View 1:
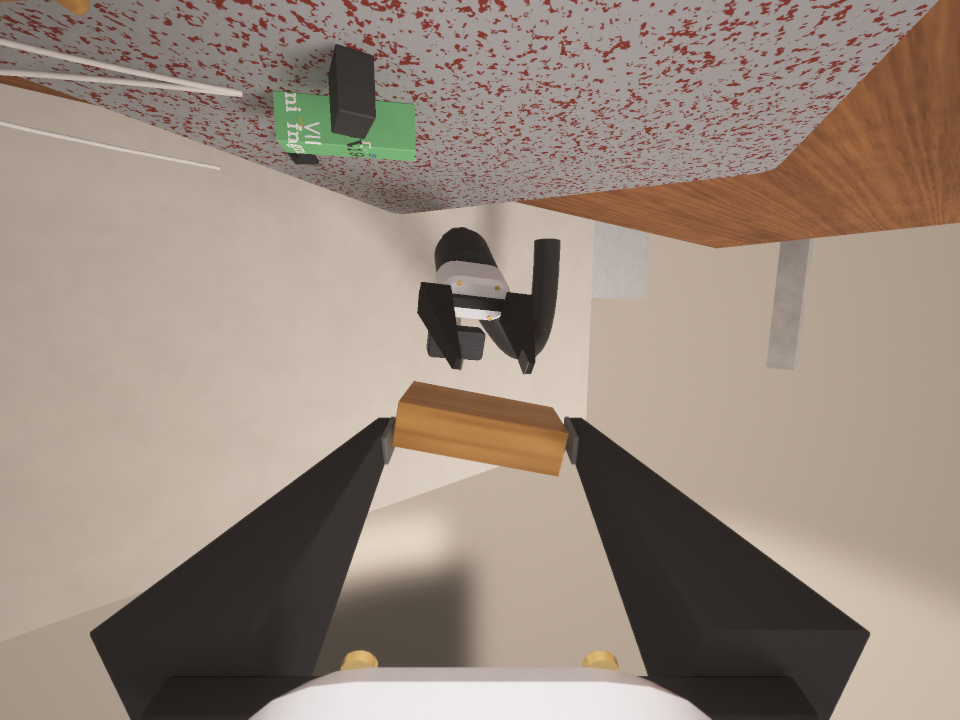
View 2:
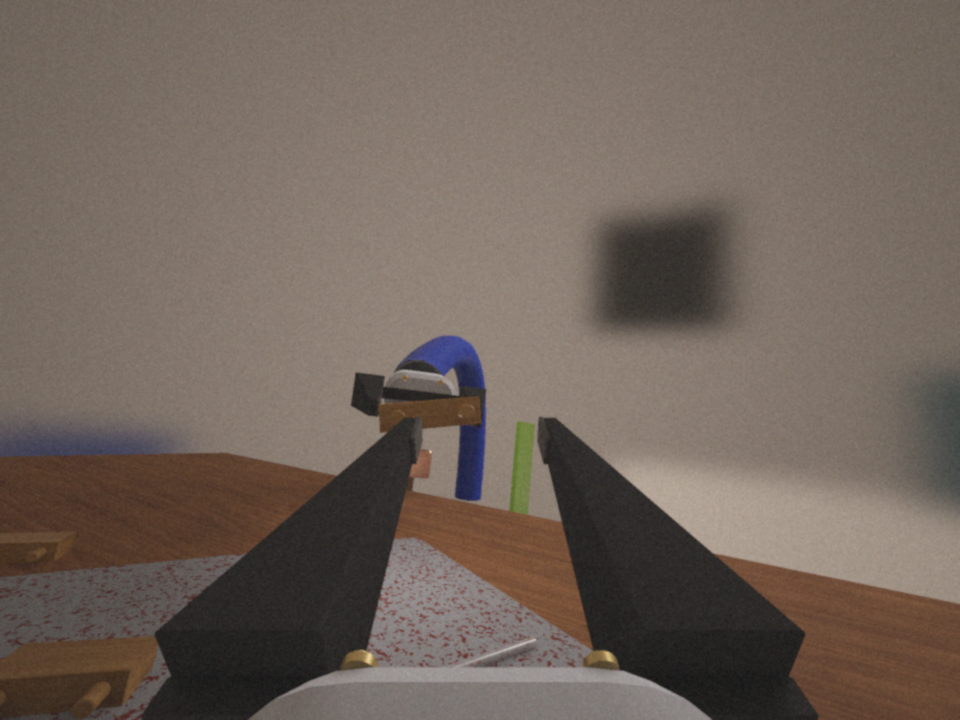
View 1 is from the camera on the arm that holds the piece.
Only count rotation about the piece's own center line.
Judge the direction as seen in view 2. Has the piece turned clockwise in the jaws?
no
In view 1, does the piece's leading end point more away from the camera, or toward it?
away
